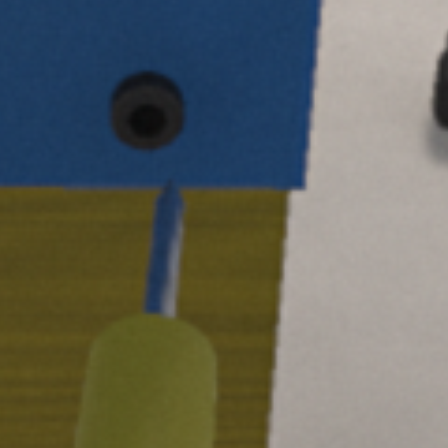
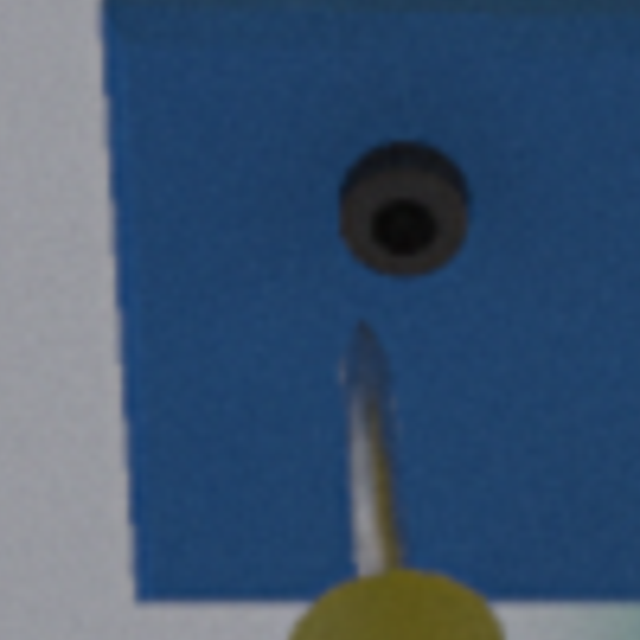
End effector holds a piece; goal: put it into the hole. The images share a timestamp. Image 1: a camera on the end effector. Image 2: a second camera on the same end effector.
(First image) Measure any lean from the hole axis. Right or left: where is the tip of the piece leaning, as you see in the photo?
right
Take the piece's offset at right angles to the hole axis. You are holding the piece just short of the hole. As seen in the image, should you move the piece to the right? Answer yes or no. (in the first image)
No
